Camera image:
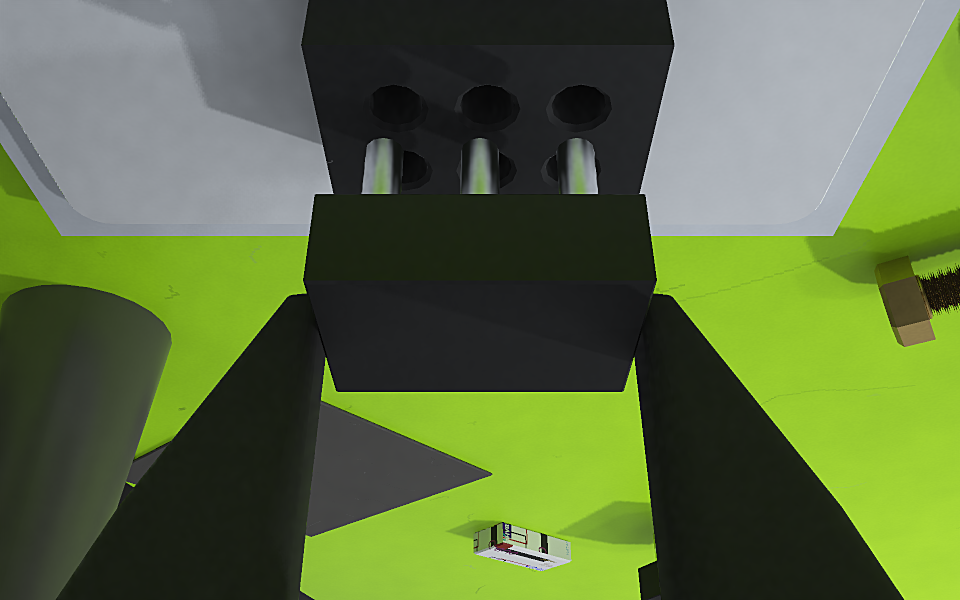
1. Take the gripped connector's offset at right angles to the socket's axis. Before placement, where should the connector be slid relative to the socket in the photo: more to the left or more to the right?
It should be slid more to the right.
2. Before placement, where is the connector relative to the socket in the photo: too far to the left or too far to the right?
It's too far to the left.
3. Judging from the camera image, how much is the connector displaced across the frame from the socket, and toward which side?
1.0 mm toward the left
